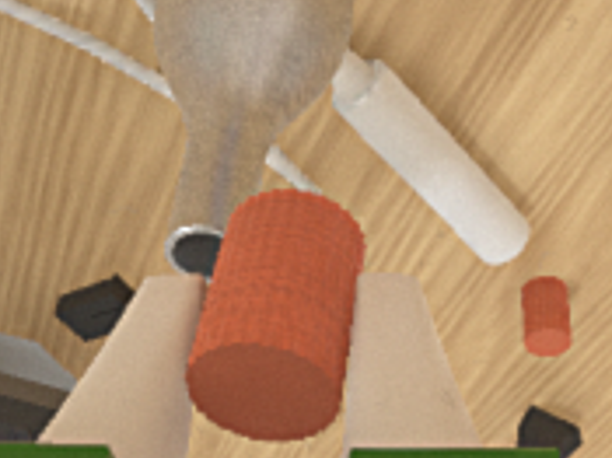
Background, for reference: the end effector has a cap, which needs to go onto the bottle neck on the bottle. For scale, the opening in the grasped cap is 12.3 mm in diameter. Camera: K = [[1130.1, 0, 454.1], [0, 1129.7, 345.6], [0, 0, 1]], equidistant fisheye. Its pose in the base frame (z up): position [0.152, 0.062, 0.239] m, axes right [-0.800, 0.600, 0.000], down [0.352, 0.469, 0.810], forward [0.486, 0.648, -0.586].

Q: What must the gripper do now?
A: Tilt the cap's tail end 5° right and 4° away from the camera, pivoting on its leading end. Shift the cap 10.4 mm left and 16.5 mm away from the camera. Then guide it straight on.

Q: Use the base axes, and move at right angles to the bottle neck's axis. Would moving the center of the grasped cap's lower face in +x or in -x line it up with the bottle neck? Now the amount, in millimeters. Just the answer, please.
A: +x, 19.4 mm

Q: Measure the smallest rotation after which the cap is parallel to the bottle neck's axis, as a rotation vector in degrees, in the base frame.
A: [-6, 0, 0]

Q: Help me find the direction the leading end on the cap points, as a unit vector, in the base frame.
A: [0.01, 0.11, -0.99]

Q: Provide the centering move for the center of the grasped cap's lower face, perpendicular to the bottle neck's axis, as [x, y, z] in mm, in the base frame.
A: [19.4, 2.5, 0.0]

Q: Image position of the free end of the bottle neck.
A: (206,256)

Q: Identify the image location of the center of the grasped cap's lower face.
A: (296,241)

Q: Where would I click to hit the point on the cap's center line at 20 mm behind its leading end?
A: (265,378)

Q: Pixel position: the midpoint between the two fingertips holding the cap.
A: (281,283)

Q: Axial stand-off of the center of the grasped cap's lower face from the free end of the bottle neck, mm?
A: 9.6 mm

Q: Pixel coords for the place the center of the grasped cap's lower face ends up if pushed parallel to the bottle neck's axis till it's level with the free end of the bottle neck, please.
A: (303,180)

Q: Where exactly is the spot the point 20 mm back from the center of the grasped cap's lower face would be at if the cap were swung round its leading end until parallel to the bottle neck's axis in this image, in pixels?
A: (279,389)
